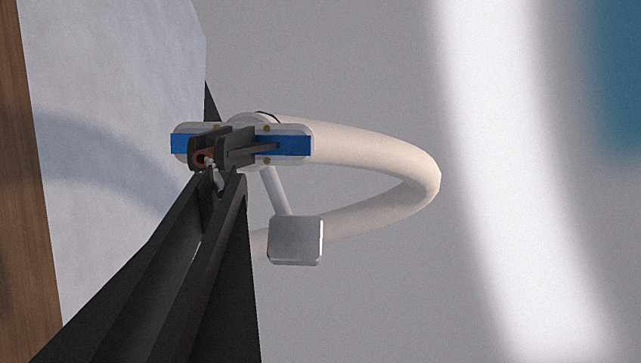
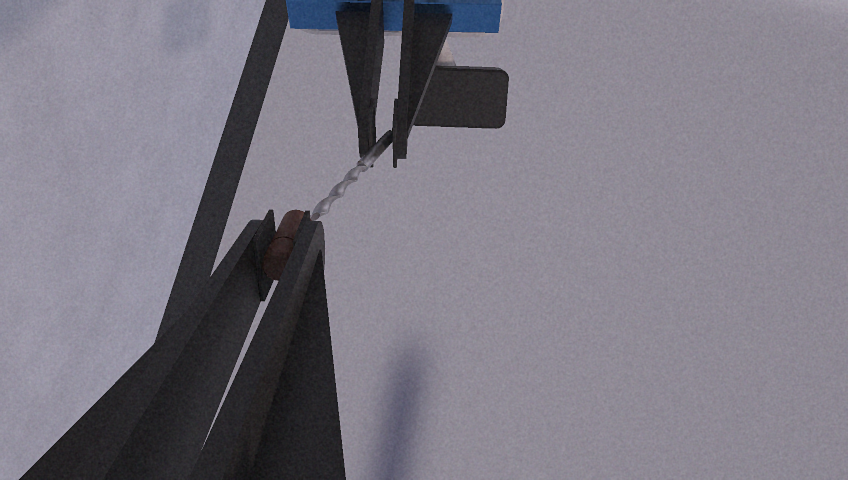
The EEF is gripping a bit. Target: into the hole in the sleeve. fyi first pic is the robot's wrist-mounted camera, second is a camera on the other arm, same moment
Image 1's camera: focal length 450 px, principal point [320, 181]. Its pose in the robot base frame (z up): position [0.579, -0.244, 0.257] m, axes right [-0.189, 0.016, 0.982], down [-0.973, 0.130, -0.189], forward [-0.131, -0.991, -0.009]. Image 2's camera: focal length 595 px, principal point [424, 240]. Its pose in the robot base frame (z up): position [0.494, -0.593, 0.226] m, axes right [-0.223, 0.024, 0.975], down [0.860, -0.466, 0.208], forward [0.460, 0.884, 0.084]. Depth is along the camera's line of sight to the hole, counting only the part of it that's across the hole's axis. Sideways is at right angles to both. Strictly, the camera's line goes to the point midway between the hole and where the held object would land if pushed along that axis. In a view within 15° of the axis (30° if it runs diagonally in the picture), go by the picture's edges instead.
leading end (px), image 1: [208, 159]
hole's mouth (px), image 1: [201, 158]
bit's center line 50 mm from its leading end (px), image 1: [220, 188]
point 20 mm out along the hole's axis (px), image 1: [188, 163]
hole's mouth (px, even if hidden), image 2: [297, 223]
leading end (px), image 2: [315, 216]
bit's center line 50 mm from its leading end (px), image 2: [382, 144]
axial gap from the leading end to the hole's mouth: 4.2 mm
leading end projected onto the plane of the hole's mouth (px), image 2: [312, 223]
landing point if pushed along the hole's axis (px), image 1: [210, 159]

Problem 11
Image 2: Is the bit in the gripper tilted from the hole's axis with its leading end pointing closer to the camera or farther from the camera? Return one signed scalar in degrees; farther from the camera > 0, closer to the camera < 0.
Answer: 13

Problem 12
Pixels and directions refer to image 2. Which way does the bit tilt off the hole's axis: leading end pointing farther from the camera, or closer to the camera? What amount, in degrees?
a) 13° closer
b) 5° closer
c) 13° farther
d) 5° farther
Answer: c

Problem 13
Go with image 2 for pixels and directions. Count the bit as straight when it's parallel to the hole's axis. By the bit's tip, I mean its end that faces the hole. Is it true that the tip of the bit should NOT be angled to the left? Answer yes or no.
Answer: yes

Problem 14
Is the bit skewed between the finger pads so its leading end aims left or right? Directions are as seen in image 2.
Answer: left

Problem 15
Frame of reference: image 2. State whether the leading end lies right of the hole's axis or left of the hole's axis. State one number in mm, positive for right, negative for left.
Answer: 3.9

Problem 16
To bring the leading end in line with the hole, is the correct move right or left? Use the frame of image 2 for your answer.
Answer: left

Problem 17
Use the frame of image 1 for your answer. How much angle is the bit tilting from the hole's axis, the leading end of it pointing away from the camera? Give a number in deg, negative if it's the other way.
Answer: 16

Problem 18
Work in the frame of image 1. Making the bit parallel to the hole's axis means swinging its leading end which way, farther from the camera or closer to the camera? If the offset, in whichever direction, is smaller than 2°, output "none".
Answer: closer
